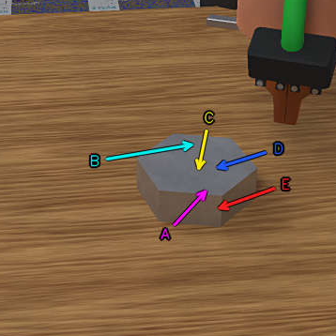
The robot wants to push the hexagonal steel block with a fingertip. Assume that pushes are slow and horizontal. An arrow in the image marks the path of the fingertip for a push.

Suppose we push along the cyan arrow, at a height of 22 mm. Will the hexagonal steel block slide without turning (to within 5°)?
No.
